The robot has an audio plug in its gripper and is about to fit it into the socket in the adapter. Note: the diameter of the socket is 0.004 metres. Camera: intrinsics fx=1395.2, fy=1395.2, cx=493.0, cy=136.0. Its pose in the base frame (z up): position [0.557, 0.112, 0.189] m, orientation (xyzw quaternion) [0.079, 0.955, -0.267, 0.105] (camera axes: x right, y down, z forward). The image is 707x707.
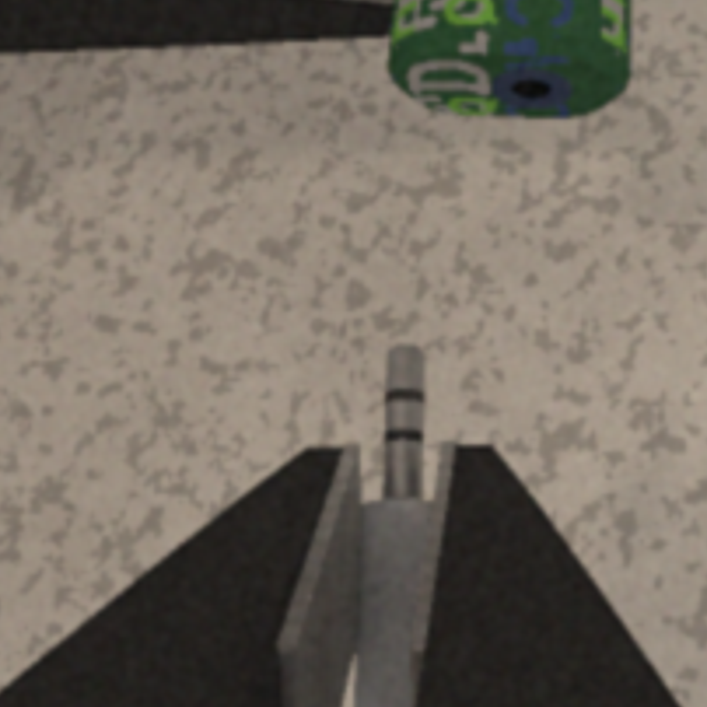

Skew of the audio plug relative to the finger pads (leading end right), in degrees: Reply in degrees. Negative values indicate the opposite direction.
0
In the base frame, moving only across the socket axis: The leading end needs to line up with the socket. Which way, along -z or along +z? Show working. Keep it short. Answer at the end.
Move right ≈ 10.0 mm, along [-0.95, 0.15, -0.29]
Move to the far side ≈ 0.5 mm, along [0.28, -0.08, -0.96]
z: 10.0 × -0.29 + 0.5 × -0.96 = -3.4 mm
Answer: -z
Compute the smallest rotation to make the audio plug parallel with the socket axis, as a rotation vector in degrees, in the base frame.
[2, 0, -3]
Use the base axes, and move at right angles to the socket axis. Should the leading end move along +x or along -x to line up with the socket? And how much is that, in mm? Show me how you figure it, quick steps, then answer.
Move right ≈ 10.0 mm, along [-0.95, 0.15, -0.29]
Move to the far side ≈ 0.5 mm, along [0.28, -0.08, -0.96]
x: 10.0 × -0.95 + 0.5 × 0.28 = -9.4 mm
Answer: -x, 9.4 mm
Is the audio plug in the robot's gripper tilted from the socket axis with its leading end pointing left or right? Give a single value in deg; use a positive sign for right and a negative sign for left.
-3
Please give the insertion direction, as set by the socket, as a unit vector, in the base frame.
[-0.17, -0.99, 0.04]
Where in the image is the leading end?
(406, 348)
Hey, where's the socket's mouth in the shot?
(531, 89)
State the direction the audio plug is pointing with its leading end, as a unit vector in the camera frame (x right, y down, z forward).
[0.00, -0.90, 0.44]
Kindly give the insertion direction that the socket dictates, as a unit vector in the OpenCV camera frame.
[0.06, -0.88, 0.46]
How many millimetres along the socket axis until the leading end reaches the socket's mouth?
27.8 mm
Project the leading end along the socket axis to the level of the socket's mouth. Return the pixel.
(430, 79)
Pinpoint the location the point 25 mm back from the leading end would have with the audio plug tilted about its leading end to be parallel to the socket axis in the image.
(379, 642)
